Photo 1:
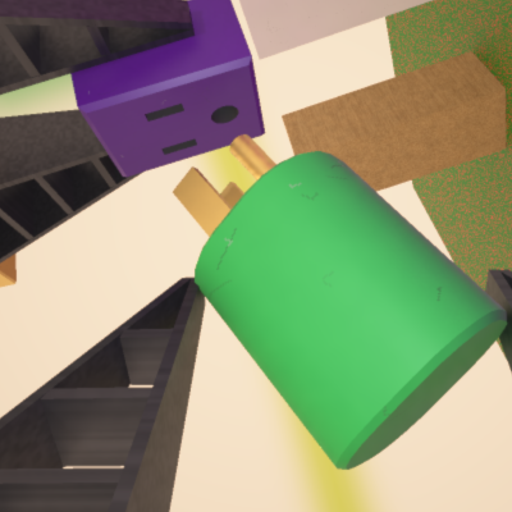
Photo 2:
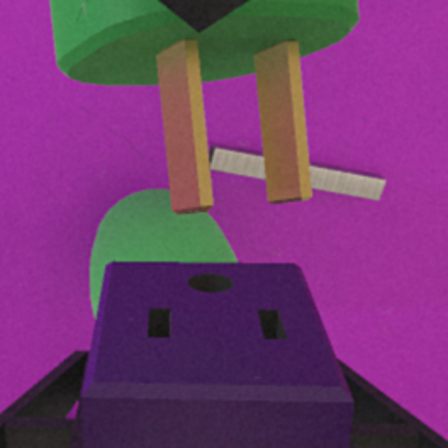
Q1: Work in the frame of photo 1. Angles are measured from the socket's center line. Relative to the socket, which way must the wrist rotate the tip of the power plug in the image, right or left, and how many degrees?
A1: Right, 20 degrees

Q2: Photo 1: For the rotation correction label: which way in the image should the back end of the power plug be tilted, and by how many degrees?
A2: Left, 20°

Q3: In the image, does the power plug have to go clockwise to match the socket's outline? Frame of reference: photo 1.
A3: Yes.

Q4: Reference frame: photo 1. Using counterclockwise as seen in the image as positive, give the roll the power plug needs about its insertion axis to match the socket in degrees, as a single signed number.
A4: -29

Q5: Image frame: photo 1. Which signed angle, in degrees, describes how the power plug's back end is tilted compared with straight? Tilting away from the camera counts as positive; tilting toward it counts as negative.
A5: -7°

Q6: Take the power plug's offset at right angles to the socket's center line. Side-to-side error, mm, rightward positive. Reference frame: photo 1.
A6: 1.8 mm

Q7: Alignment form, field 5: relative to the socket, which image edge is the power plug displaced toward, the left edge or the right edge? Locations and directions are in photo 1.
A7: Right edge

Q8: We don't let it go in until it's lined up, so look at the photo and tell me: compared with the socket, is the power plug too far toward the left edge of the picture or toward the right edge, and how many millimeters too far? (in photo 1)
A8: Toward the right edge, 1.8 mm
